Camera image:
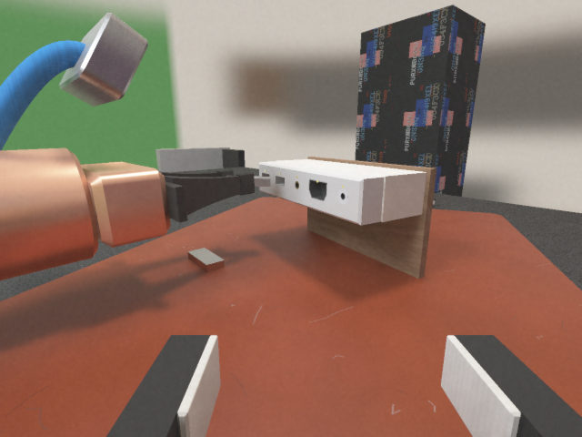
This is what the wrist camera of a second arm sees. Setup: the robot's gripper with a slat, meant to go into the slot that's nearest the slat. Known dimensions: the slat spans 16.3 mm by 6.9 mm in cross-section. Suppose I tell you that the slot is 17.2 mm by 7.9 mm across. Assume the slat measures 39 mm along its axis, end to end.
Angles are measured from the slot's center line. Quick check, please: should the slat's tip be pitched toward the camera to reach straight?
No
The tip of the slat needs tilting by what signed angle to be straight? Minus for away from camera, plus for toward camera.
-25°
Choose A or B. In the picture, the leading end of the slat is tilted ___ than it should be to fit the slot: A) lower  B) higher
A
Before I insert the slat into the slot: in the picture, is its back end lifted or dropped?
Lifted
